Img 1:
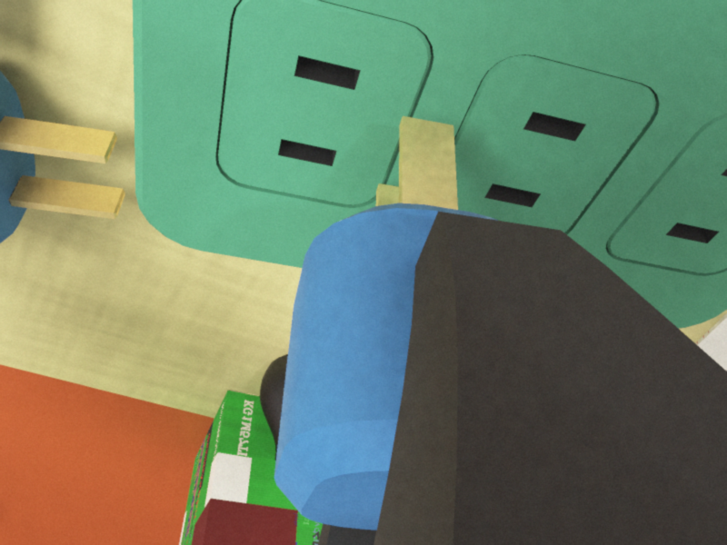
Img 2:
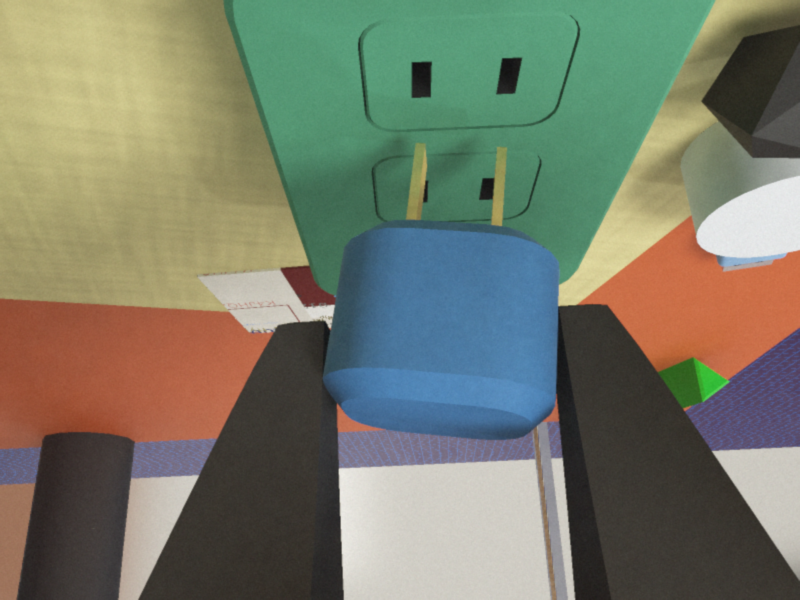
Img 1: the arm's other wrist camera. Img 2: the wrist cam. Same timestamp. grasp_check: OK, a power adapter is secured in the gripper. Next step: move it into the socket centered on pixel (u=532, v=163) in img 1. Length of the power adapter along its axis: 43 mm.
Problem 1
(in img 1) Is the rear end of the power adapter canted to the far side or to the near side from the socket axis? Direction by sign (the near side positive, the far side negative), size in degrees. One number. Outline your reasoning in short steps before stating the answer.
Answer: Tip at [412, 157]
10 mm back along its center line: [412, 220]
If it were straight, that would be at [416, 212]
The difference has a component of 7.8 px to the far side
At about 6.02 px/mm, that's 7.8 / 6.02 = 1.3 mm
Its rear end leans asin(1.3 / 10) = 7° that way, so its tip points to the near side
Answer: -7
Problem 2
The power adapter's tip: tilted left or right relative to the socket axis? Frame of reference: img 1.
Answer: right
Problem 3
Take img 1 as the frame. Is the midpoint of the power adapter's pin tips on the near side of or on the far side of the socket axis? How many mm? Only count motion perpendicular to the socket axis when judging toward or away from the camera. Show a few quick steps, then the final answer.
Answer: Img 1: tip at [412, 157], socket at [532, 163]
Img 2: tip at [461, 155], socket at [454, 190]
Let g be the gap along the axis, d the offset away from img 1's camera, and s the offset to the right in img 1
s ≈ -15.4 mm
In img 1 it looks -5.1 mm out along the axis: 0.67 g + 0.74 d + 0.09 s = -5.1
In img 2 it looks 1.5 mm across the axis (right is positive): -0.9 d + 0.43 s = 1.5
Solving: g = 4.4 mm, d = -9.0 mm
Answer: near side, 9.0 mm
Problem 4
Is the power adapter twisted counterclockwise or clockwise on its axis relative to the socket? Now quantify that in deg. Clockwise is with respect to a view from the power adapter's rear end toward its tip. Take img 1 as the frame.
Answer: counterclockwise, 3°
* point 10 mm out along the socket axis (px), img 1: [546, 213]
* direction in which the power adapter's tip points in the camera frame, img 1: [0.04, -0.85, 0.53]
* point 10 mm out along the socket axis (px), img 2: [457, 238]
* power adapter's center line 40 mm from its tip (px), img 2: [437, 397]
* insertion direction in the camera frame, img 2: [-0.04, -0.92, 0.38]
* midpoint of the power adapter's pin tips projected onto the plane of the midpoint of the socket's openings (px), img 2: [459, 132]
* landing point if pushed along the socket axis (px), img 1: [410, 136]
